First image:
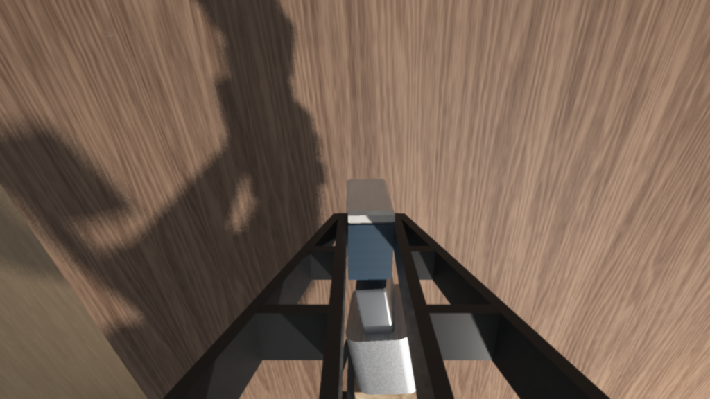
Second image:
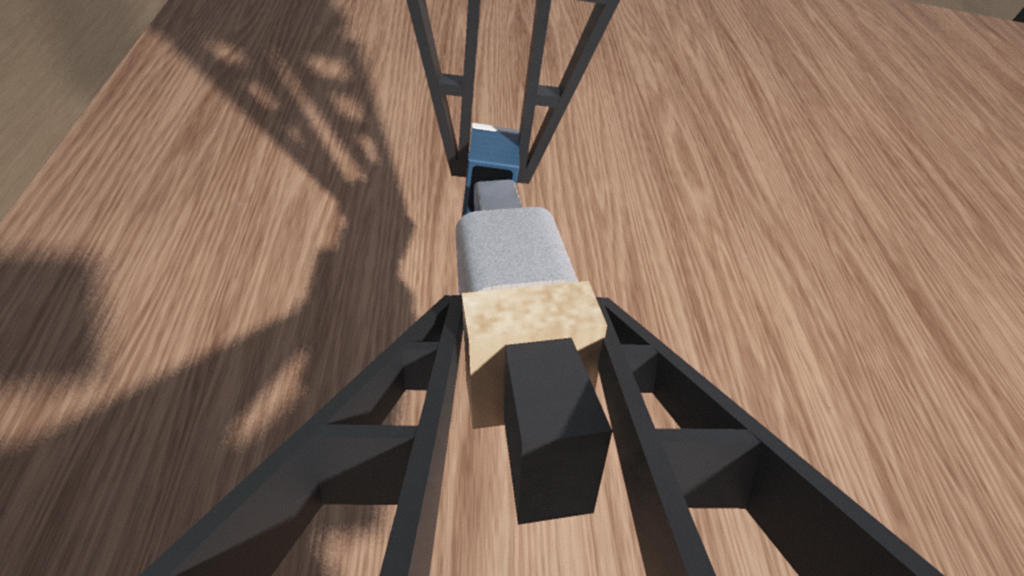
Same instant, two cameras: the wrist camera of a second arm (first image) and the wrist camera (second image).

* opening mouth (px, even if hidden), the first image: (367, 257)
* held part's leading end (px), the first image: (372, 269)
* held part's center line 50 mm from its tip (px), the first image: (390, 367)
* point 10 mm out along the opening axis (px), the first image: (367, 280)
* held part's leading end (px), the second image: (493, 215)
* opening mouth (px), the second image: (487, 205)
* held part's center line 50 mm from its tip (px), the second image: (526, 345)
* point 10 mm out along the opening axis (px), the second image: (486, 224)
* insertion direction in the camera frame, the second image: [0.00, -0.64, 0.77]
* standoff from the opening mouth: 0.5 cm
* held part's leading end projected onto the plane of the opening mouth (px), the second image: (494, 206)
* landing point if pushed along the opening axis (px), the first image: (372, 257)
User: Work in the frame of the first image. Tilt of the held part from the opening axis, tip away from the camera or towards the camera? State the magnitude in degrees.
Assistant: towards, 1.1 degrees
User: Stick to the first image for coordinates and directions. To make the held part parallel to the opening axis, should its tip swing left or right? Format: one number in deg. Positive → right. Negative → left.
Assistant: +9.7
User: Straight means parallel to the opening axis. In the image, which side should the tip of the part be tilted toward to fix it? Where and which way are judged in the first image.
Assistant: Right
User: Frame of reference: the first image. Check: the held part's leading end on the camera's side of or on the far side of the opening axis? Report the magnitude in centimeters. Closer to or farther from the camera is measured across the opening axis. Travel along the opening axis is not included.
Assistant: 0.0 cm
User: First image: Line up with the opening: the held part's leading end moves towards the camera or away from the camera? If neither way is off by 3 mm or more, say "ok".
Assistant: ok
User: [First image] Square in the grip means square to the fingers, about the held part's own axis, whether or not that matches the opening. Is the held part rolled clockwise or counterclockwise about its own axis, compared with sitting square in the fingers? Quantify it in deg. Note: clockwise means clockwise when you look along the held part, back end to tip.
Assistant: clockwise, 0.1 degrees
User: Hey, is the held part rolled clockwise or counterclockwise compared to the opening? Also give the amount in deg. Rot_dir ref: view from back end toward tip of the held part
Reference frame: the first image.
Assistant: counterclockwise, 7.7 degrees
